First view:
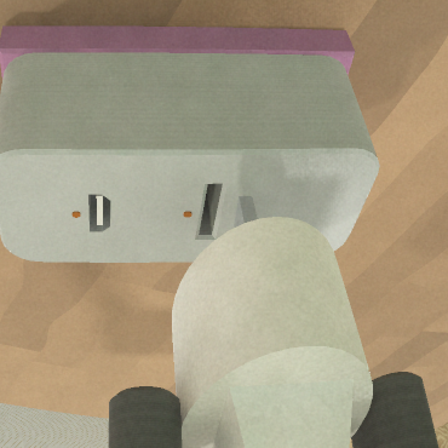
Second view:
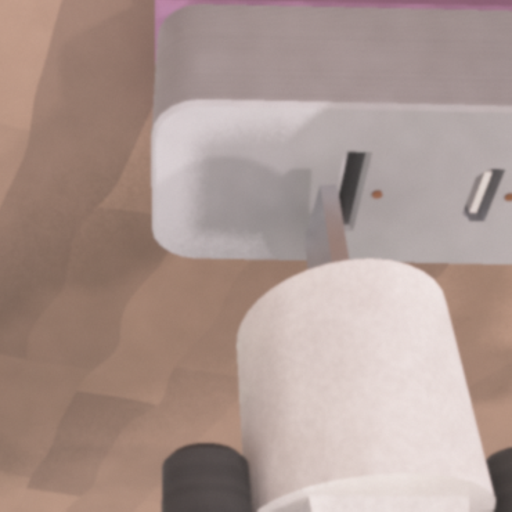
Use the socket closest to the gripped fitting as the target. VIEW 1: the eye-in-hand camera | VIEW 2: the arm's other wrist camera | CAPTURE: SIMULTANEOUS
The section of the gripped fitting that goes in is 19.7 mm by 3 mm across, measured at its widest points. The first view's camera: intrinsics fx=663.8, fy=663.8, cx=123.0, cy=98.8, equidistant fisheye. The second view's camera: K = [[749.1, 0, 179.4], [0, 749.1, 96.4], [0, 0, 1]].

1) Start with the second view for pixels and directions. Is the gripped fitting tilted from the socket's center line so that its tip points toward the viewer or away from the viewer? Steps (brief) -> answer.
Tip at (319, 212)
30 mm back along its center line: (342, 372)
If it were straight, that would be at (345, 357)
The difference has a component of 17.9 px away from the viewer
At about 3.47 px/mm, that's 17.9 / 3.47 = 5.2 mm
Its back end leans asin(5.2 / 30) = 10° that way, so its tip points toward the viewer
Answer: Toward

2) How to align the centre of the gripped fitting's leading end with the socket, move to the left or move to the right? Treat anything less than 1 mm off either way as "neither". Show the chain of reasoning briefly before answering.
Tip at (319, 212), socket at (349, 193)
Gap along the axis ≈ 4.5 mm
Pushed straight in, it lands at (316, 195)
Its miss has a component of 32.4 px to the left
Scale that way ≈ 5.31 px/mm
Offset = 32.4 / 5.31 = 6.1 mm
Answer: Right

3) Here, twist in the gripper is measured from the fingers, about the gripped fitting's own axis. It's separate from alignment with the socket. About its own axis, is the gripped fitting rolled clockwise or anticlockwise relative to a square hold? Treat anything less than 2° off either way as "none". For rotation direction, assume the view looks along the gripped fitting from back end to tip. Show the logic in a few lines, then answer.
Across its tip, its midline runs from (312, 212) to (327, 212)
Square in the fingers, that would run from (312, 212) to (327, 212)
So it's rolled about 0°
Answer: none

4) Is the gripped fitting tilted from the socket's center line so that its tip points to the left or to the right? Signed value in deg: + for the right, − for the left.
2

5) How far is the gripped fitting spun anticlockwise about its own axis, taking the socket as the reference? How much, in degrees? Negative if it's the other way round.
0
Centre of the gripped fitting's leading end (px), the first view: (239, 227)
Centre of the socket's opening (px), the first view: (210, 213)
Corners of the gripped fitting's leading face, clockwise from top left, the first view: (238, 196), (251, 196), (240, 254), (228, 255)
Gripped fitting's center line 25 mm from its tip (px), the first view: (255, 314)
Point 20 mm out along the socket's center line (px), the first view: (219, 288)
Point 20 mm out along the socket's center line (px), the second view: (368, 278)
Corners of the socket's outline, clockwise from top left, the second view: (348, 154), (366, 155), (349, 228), (332, 227)
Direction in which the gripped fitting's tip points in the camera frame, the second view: [0.00, -0.76, 0.65]
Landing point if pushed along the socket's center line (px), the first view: (237, 211)
